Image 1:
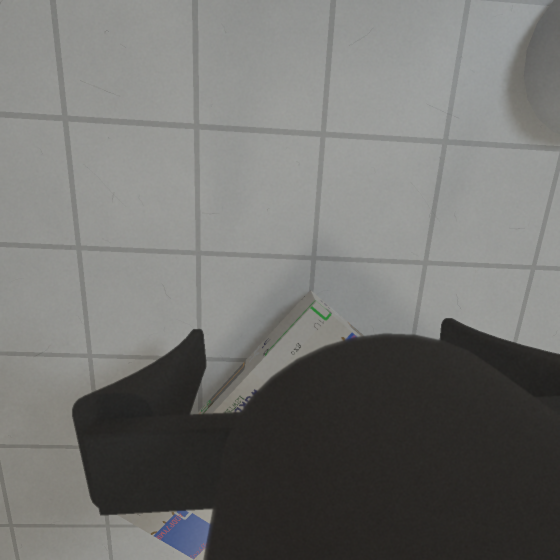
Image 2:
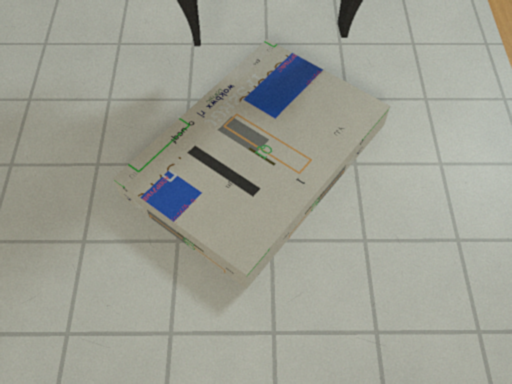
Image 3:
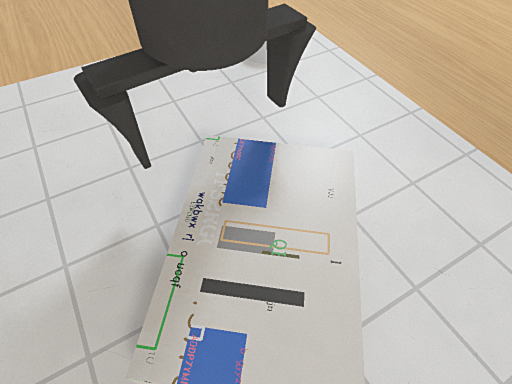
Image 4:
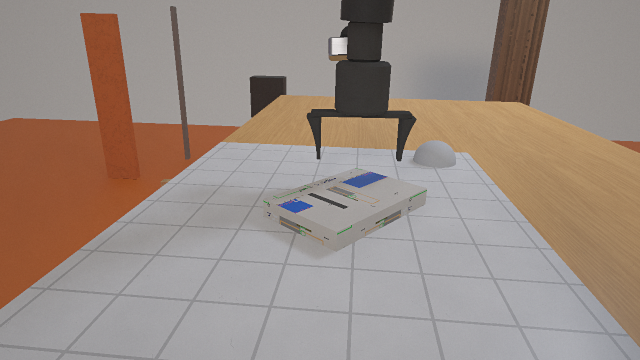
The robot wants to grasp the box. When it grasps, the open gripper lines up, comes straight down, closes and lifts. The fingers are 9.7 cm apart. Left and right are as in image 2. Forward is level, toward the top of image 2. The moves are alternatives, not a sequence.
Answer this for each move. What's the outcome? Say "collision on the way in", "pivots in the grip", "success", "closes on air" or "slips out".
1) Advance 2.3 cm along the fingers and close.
slips out
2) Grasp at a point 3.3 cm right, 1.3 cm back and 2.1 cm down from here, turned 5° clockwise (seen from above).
collision on the way in
